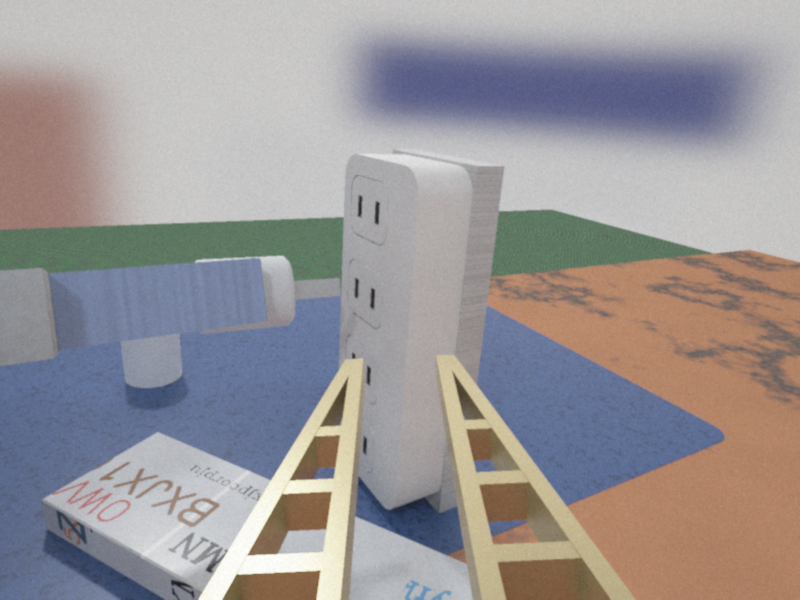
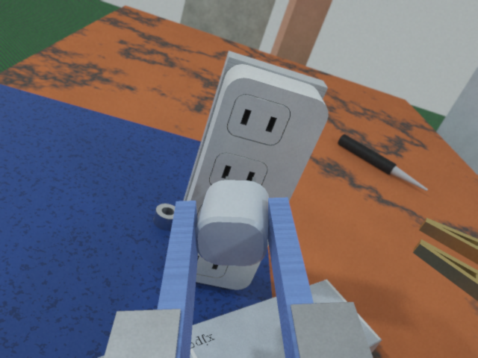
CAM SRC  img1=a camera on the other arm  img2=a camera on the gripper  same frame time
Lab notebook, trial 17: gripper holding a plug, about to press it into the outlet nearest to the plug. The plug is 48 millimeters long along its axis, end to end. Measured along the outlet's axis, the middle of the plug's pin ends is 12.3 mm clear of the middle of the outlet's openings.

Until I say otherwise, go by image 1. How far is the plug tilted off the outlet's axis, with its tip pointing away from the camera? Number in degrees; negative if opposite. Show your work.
If it were straight, the plug would be seen about 66° from end-on
It's seen about 73° from end-on
Its rear end leans 73 - 66 = 7° farther from the camera, so its tip points closer to the camera
Answer: -7

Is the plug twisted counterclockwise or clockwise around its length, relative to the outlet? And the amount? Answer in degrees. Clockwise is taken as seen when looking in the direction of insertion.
19° counterclockwise
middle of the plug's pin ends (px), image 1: x=334, y=287
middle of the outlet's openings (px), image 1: x=364, y=293
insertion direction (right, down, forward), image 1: [0.85, -0.12, 0.51]
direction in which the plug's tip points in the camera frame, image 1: [0.91, -0.08, 0.41]
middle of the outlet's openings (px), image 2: x=238, y=175
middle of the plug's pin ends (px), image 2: x=241, y=181
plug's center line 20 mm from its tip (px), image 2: x=237, y=204
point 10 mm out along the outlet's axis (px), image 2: x=238, y=185
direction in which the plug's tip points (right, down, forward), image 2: [0.09, -0.49, 0.87]
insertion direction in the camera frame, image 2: [-0.03, -0.53, 0.85]
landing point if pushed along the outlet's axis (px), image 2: x=240, y=168
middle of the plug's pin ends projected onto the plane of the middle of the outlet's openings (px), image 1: x=364, y=283
